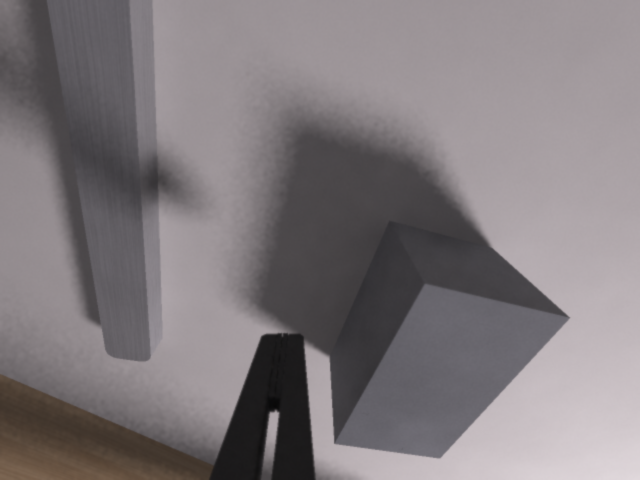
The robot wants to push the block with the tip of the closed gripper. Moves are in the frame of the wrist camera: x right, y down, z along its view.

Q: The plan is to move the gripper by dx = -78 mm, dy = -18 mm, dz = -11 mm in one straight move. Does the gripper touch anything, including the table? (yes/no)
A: no

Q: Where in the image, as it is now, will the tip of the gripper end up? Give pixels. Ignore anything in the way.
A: (33, 293)

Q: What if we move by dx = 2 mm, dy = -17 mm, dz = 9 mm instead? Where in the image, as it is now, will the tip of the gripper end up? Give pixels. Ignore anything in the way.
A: (290, 288)

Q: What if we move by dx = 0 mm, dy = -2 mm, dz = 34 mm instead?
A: (292, 309)

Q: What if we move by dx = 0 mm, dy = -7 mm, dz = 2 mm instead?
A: (284, 319)

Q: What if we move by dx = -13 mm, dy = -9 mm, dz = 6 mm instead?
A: (252, 311)

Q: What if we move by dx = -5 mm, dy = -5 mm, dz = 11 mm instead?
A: (274, 316)

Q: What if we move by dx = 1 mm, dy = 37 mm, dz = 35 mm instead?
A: (295, 389)

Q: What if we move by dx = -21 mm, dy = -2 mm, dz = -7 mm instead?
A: (216, 341)
